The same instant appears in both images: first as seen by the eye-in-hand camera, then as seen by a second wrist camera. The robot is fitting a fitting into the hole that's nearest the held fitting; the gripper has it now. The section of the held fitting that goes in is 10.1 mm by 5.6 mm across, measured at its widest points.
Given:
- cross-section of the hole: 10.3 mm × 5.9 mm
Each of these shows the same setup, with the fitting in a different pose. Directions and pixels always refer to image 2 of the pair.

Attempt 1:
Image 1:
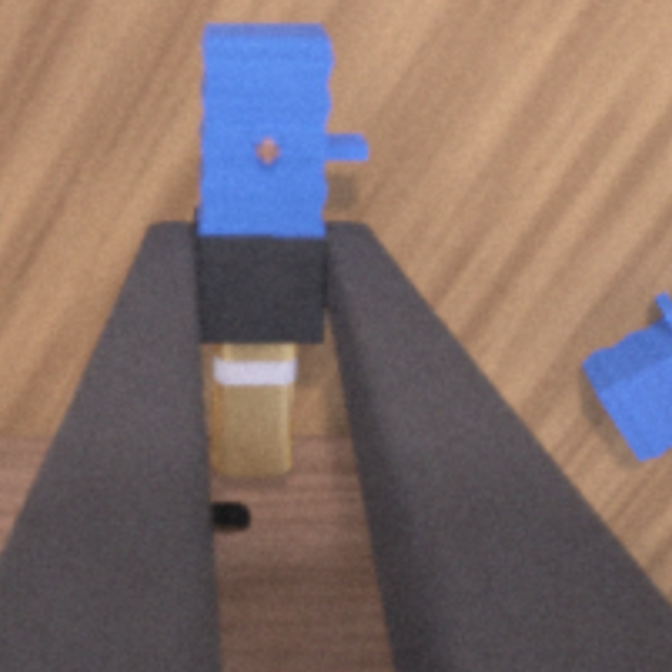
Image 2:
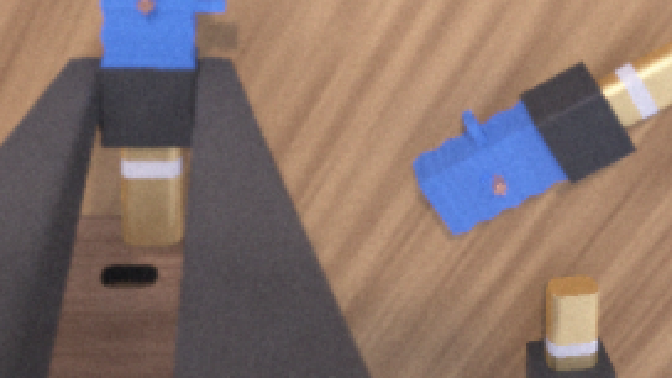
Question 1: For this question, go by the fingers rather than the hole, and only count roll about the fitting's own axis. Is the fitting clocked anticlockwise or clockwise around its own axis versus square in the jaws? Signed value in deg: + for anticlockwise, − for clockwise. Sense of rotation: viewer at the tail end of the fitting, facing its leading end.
0

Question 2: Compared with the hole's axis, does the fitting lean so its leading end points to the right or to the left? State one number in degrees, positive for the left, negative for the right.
1

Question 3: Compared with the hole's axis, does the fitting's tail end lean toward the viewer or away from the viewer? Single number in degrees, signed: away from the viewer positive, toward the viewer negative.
8

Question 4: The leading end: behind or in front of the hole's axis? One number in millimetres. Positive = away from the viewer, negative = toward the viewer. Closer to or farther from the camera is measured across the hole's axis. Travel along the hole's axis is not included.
-3
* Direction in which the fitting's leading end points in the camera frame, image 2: [-0.02, 0.97, 0.25]

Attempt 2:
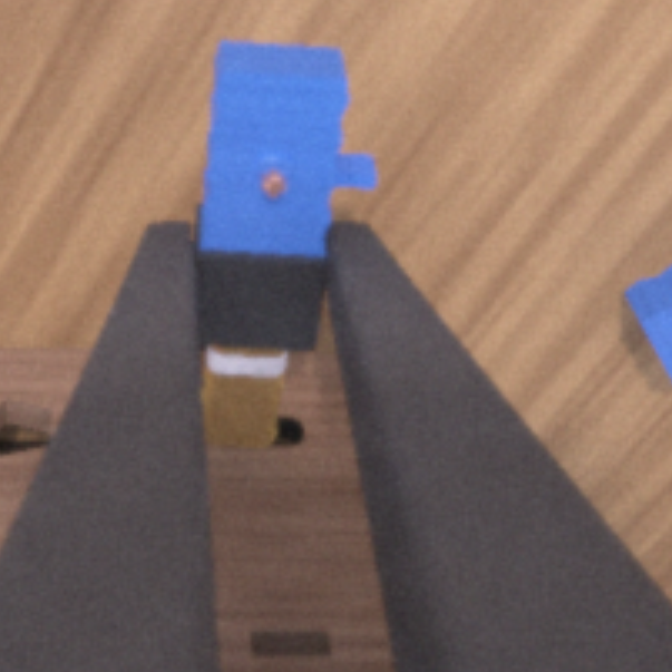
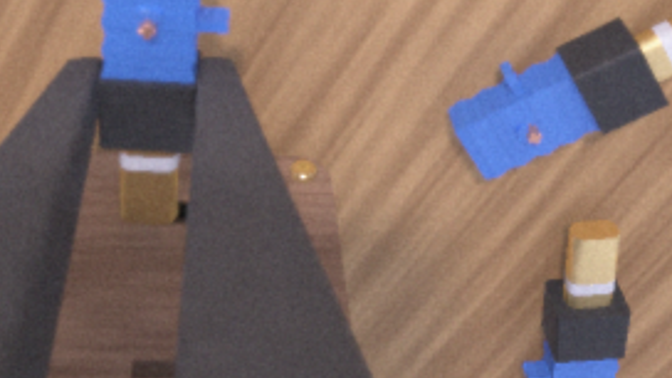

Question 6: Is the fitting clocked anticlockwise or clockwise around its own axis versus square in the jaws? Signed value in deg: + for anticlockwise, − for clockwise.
-2

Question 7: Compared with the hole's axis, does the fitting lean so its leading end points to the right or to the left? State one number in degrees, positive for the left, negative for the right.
1

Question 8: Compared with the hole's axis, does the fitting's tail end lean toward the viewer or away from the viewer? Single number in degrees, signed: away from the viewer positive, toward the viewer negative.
-2

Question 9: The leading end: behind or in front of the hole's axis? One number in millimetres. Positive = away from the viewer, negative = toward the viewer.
-3
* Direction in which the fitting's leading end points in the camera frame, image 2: [-0.07, 0.87, 0.49]

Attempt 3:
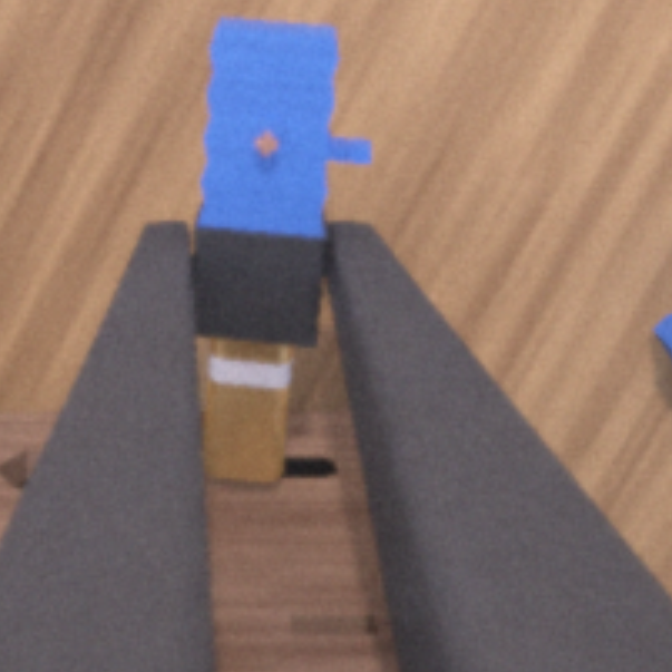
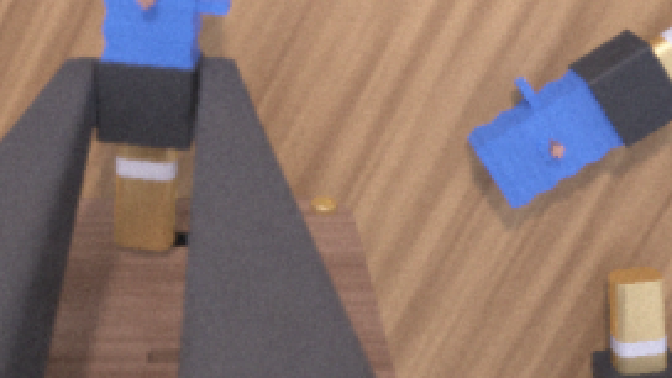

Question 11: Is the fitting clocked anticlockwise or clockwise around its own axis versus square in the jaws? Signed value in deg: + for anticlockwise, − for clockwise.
-8

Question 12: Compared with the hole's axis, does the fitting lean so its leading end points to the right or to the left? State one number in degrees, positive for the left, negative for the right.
3

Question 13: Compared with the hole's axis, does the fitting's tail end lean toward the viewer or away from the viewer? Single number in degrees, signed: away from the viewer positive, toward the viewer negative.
-1

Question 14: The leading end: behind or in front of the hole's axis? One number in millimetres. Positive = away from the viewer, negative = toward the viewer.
-5
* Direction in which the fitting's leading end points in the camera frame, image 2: [-0.06, 0.98, 0.20]
